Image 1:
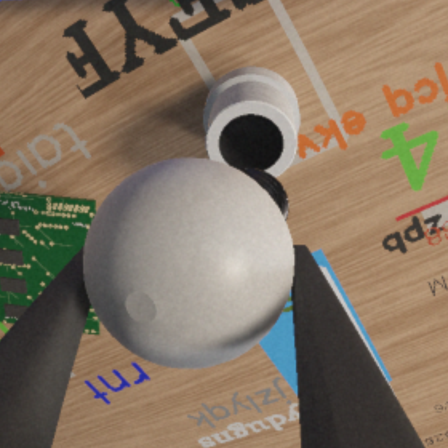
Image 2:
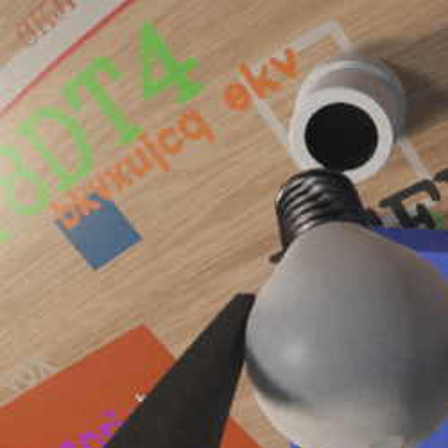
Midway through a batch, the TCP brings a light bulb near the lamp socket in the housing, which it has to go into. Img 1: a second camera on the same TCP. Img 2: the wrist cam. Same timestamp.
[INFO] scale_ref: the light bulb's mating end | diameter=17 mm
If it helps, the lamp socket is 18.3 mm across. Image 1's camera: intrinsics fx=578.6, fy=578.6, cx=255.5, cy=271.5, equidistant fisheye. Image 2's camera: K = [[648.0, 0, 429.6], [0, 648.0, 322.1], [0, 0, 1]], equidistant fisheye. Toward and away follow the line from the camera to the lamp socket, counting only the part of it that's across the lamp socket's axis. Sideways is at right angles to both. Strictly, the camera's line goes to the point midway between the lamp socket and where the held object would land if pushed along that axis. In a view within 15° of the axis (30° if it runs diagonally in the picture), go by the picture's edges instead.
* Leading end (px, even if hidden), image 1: (254, 203)
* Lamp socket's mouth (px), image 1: (251, 144)
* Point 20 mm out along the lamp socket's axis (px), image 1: (250, 177)
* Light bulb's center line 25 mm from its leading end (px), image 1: (215, 238)
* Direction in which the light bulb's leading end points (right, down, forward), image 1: [0.29, -0.37, 0.88]
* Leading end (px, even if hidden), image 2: (315, 199)
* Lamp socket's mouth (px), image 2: (341, 137)
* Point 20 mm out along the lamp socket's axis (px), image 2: (329, 170)
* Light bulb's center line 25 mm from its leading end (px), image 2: (340, 290)
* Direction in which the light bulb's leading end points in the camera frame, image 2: [-0.29, -0.74, 0.60]
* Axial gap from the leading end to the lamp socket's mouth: 33.4 mm
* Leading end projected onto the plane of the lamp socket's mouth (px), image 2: (337, 138)
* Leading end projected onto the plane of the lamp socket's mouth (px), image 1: (254, 143)

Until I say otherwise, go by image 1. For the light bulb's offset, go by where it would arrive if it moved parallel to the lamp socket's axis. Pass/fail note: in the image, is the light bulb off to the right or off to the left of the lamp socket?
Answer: Off to the right

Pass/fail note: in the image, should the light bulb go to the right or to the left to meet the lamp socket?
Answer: To the left

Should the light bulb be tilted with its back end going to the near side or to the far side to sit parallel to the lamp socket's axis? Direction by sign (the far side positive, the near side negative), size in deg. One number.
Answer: 14

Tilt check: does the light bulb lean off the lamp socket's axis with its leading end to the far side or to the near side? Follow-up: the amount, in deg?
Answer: Far side, 14 degrees

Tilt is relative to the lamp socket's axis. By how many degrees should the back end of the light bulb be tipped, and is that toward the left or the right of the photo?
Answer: 17°, toward the right.

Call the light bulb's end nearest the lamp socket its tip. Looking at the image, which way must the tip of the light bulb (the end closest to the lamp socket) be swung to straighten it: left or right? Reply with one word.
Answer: left
